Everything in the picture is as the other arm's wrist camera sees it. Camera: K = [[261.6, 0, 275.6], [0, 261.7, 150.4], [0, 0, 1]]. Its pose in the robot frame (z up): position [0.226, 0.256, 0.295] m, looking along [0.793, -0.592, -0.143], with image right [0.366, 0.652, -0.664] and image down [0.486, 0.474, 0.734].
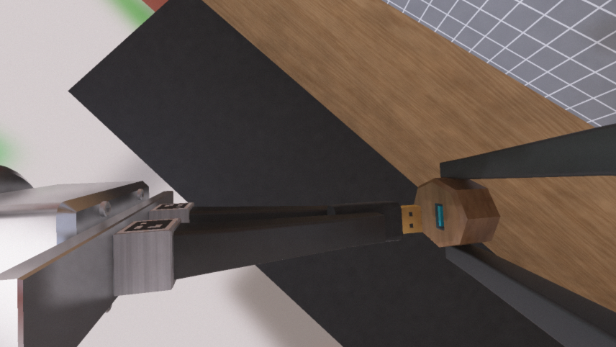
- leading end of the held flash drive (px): (418, 218)
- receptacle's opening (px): (439, 216)
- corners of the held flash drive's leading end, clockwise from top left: (414, 204), (421, 206), (422, 232), (416, 229)
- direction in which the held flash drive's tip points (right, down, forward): [0.99, -0.03, 0.17]
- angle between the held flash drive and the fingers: 0 deg
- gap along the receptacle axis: 11 mm
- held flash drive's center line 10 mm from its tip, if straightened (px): (399, 219)
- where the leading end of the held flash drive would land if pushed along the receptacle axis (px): (439, 216)

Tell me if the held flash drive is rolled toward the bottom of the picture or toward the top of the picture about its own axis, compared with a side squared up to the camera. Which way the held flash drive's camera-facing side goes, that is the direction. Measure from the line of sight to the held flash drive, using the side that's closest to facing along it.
down

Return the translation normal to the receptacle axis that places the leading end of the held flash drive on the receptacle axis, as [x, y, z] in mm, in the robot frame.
[0.0, 0.0, 0.0]

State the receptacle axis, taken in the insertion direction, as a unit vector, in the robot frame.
[0.48, 0.53, -0.70]

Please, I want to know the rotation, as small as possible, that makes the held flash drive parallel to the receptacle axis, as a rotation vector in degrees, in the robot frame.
[0, 0, 0]
